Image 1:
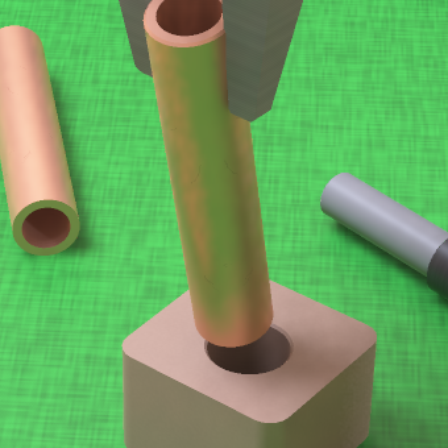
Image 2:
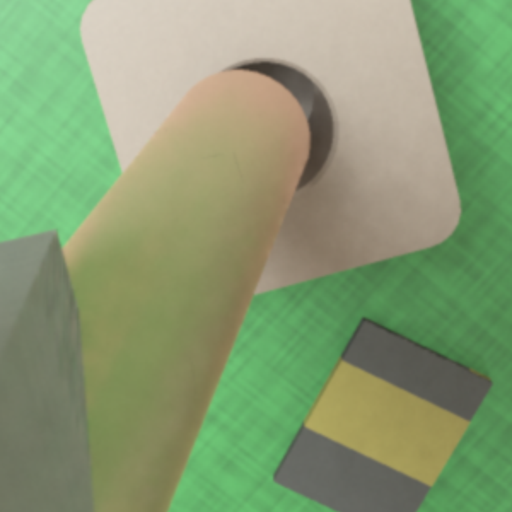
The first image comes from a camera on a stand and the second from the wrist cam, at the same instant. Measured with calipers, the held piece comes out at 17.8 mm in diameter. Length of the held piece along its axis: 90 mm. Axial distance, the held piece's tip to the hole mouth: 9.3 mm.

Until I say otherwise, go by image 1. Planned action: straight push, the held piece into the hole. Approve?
No. Tilt the held piece's back end 6 degrees to the right and 12 degrees away from the viewer, pivoting on its tip. Move the held piece 3.6 mm to the right and 1.1 mm away from the viewer. Then guide it straight in.
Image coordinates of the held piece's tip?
[233, 316]
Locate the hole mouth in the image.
[248, 346]
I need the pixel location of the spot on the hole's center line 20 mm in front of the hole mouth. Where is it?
[251, 275]
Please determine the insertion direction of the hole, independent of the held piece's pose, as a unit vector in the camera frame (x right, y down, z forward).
[0.02, 0.74, 0.67]
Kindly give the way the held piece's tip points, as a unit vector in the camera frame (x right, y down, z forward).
[0.15, 0.58, 0.80]
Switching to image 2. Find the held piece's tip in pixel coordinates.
[240, 137]
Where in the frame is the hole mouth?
[263, 132]
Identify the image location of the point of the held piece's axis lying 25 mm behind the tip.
[199, 208]
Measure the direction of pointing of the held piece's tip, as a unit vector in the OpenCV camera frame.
[0.22, -0.30, 0.93]
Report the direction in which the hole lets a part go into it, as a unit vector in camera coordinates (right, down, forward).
[0.00, -0.21, 0.98]
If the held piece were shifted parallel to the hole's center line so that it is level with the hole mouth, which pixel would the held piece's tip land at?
[237, 122]
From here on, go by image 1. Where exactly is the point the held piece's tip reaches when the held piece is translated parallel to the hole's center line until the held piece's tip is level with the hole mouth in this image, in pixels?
[232, 348]
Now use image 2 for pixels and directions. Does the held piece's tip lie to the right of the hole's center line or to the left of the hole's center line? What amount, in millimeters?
3.5 mm left
